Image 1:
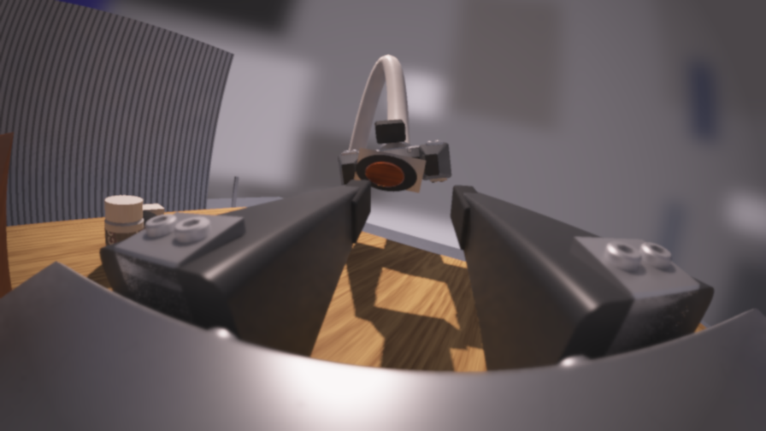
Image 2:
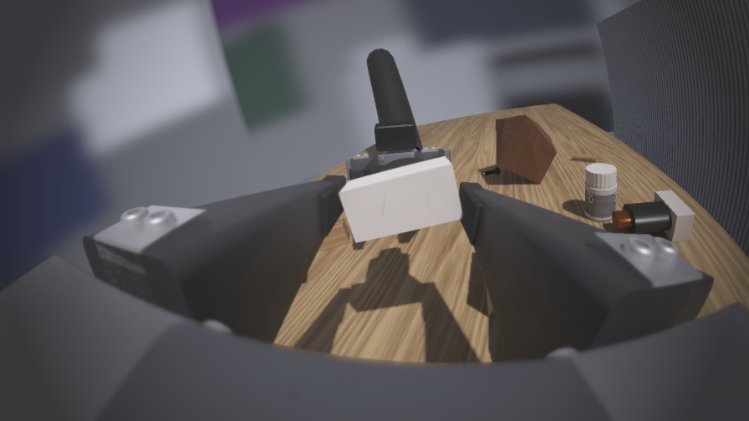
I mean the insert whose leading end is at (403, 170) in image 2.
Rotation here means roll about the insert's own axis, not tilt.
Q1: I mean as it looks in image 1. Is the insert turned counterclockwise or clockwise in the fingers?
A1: clockwise
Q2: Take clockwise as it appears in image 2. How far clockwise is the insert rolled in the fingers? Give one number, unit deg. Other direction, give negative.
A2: -17.6
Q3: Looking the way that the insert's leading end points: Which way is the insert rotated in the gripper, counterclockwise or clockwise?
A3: counterclockwise
